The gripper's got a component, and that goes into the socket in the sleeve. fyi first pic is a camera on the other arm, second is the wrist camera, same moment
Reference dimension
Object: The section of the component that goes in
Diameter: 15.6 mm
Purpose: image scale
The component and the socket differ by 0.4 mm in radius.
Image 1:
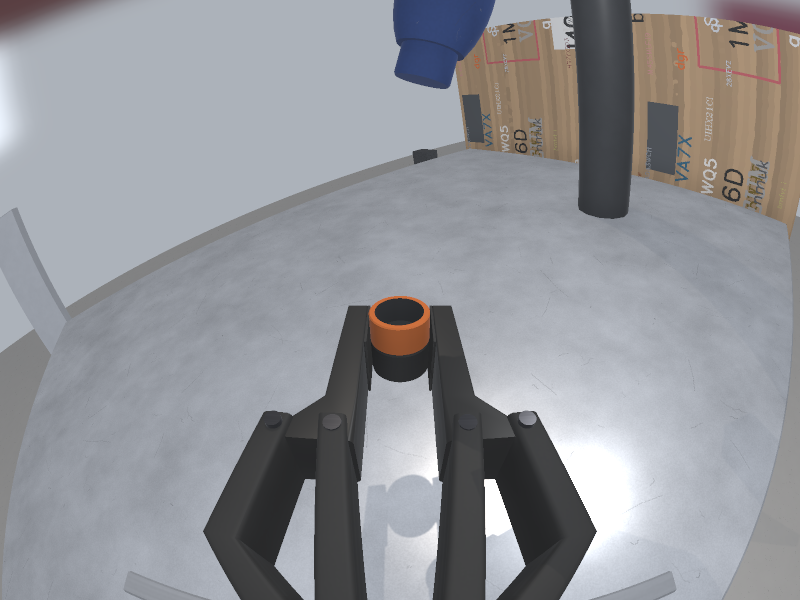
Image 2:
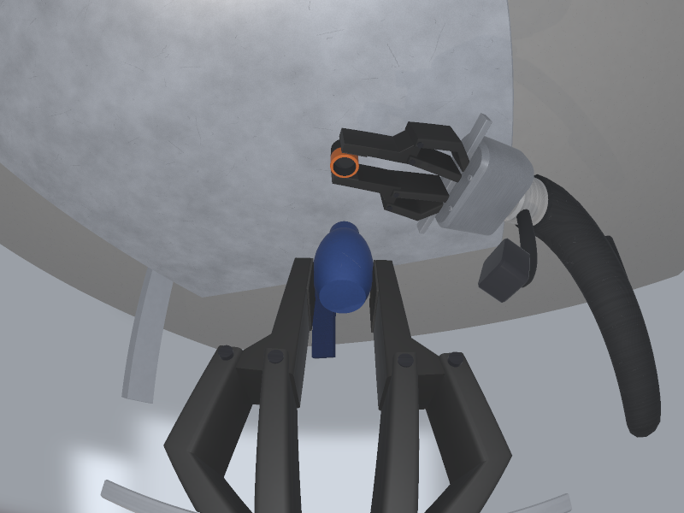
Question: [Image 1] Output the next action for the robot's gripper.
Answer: Swing the component's rear end 15° left and 6° to the near side, pivoting on its leading end. Shift the component 7.4 mm left and 3.0 mm to the near side. Then slide it straight in.
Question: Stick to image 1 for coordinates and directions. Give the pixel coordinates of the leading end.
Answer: (421, 81)
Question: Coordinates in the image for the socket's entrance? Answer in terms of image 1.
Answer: (399, 311)
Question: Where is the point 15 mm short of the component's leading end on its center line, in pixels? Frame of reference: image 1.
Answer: (434, 32)
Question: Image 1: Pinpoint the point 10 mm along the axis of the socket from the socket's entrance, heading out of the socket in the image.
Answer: (398, 284)
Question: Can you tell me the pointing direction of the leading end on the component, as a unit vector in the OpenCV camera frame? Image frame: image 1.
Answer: [-0.24, 0.87, 0.43]
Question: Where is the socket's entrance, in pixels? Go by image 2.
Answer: (344, 166)
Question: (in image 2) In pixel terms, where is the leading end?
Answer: (344, 233)
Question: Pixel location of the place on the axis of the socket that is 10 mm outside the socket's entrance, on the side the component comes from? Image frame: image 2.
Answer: (344, 175)
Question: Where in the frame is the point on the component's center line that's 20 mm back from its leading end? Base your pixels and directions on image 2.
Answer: (343, 255)
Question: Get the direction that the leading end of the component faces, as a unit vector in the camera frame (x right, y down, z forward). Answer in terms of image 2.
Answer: [0.02, -0.59, 0.81]
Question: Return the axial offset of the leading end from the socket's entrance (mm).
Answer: 71.5
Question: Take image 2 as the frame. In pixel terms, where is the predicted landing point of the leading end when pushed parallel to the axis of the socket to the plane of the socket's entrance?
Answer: (343, 157)
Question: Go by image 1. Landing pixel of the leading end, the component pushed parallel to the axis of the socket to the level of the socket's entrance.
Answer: (421, 306)
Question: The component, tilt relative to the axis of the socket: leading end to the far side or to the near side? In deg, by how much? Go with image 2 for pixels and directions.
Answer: 16° to the far side
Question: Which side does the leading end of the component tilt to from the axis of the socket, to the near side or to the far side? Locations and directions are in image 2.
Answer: Far side
